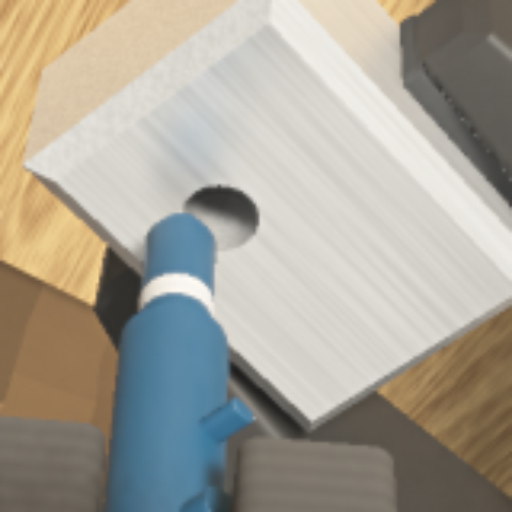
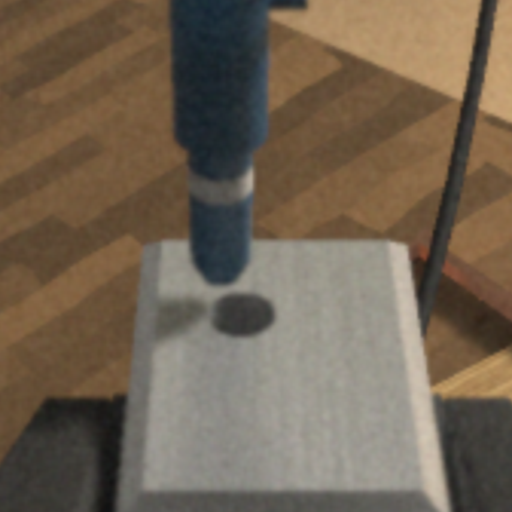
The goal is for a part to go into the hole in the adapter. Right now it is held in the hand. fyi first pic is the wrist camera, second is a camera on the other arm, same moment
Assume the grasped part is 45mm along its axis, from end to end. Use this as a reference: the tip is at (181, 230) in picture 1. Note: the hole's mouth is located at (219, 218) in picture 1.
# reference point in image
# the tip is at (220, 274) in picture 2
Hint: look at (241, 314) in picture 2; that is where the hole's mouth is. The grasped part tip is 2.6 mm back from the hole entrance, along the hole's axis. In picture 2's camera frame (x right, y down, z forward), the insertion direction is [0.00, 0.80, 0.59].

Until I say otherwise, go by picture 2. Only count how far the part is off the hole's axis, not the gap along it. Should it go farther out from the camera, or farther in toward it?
Farther in toward the camera, 2.3 mm.
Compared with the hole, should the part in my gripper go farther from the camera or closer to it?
It should go closer to the camera.
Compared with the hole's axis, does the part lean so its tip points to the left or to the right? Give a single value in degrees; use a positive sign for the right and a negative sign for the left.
0
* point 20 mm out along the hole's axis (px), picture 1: (210, 378)
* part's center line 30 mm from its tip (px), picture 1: (164, 492)
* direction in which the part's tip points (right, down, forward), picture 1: [0.02, -0.61, 0.79]
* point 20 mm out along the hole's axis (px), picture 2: (241, 118)
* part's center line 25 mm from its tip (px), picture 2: (219, 19)
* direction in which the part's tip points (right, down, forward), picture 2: [-0.01, 0.80, 0.60]
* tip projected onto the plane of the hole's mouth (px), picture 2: (220, 297)
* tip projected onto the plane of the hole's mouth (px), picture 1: (182, 212)
